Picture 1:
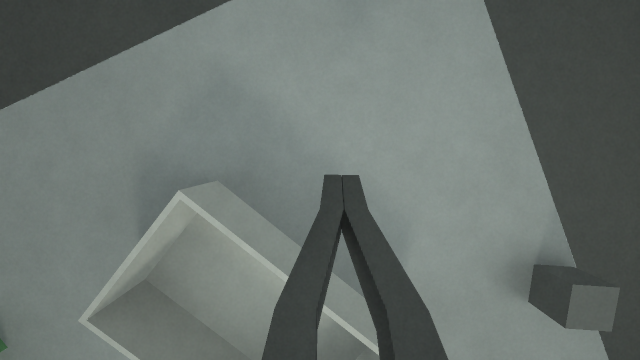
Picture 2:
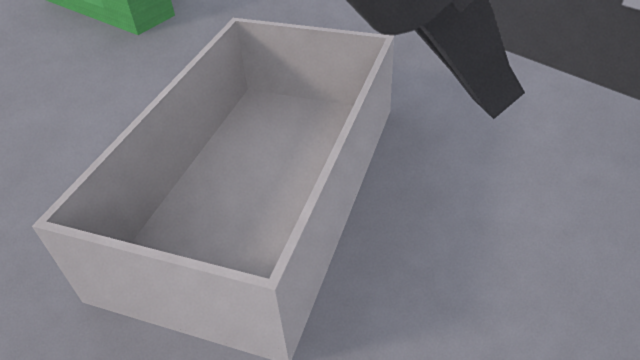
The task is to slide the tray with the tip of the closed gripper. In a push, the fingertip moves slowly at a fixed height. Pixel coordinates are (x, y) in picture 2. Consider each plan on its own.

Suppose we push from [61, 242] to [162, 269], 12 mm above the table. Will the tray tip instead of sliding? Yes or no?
No

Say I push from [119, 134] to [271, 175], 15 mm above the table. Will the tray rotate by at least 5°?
No.

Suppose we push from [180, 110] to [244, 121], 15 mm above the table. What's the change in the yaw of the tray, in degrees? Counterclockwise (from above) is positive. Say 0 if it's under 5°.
-14
